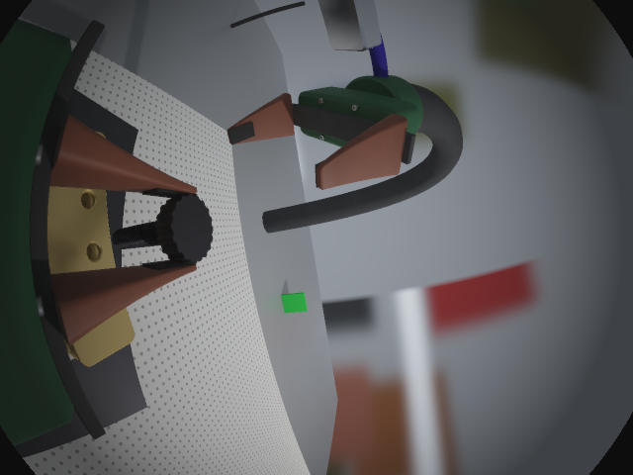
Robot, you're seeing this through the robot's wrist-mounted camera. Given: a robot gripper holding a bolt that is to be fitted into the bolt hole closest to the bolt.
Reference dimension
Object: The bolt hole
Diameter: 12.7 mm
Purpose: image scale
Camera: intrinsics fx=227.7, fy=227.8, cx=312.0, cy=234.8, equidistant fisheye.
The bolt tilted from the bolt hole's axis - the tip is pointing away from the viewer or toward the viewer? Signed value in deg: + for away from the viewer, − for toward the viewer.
0
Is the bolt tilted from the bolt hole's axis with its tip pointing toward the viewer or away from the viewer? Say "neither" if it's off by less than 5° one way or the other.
neither
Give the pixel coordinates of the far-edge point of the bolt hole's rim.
[100, 249]
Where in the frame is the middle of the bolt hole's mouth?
[94, 251]
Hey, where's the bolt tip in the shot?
[119, 239]
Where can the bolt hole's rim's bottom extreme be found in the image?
[96, 260]
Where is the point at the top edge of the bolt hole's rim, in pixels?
[92, 242]
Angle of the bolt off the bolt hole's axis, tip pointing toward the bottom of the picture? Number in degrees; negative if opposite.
-4
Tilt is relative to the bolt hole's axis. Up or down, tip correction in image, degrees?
Down 4°
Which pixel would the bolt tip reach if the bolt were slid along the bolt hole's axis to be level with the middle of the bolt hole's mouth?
[92, 247]
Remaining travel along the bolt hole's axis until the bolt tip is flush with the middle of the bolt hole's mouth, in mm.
42.5 mm
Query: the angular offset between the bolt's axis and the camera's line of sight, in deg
32°
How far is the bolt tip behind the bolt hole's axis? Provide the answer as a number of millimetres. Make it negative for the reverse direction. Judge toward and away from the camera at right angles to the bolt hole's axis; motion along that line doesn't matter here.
-0.4
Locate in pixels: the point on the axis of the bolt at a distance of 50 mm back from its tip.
[175, 230]
